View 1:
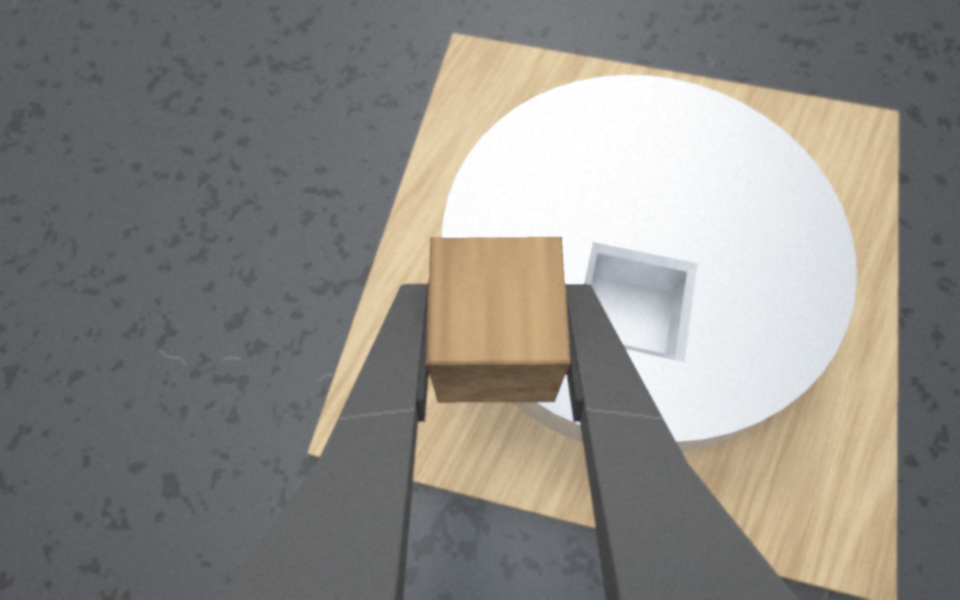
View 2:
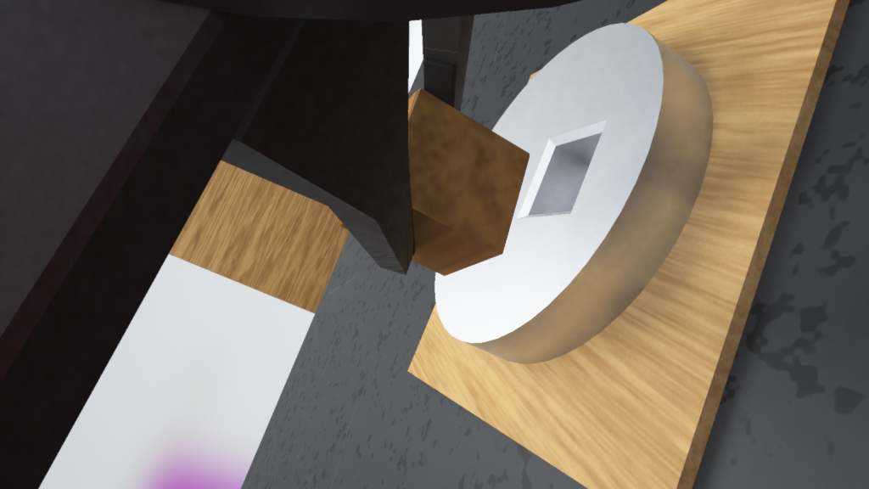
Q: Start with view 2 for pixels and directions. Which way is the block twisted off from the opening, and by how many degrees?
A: Counterclockwise, 14.2°
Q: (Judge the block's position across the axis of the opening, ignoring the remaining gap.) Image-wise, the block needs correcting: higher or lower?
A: Higher
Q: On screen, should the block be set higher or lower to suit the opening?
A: higher
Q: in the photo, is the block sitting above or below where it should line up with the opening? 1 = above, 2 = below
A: 2
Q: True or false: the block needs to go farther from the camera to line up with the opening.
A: True
